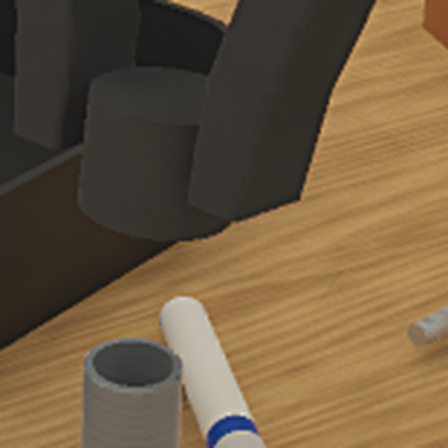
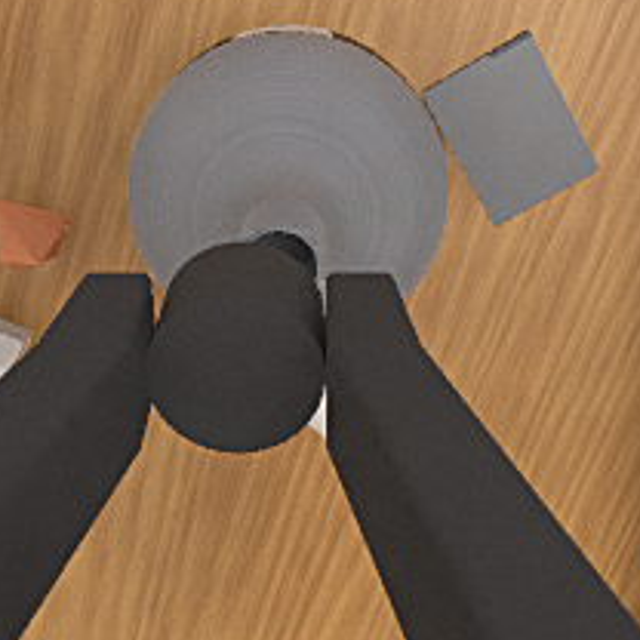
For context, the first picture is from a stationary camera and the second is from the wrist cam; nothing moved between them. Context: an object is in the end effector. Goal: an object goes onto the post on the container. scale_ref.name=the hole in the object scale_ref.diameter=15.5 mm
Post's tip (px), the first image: (133,363)
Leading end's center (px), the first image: (155,209)
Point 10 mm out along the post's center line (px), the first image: (136,299)
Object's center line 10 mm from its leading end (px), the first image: (164,136)
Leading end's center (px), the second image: (244,316)
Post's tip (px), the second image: (279,268)
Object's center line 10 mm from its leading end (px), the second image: (239,353)
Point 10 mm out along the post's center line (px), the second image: (277,288)
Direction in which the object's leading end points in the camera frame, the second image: [0.00, -0.43, 0.90]
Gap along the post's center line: 25 mm
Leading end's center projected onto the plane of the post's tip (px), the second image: (256,259)
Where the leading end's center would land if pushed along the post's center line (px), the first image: (147,377)

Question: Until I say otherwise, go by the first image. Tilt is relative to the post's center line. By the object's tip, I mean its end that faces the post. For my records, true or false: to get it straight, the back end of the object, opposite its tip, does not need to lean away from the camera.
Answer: True

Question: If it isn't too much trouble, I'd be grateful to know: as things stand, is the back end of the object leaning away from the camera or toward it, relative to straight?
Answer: Away

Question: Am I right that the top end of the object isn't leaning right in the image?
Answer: No

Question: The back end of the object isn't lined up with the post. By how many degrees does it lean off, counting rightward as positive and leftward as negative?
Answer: +4°

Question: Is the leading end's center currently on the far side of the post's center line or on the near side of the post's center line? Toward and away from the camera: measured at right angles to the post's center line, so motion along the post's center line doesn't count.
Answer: Near side

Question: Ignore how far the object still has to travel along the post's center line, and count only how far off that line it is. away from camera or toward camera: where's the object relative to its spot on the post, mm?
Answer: toward camera, 3 mm
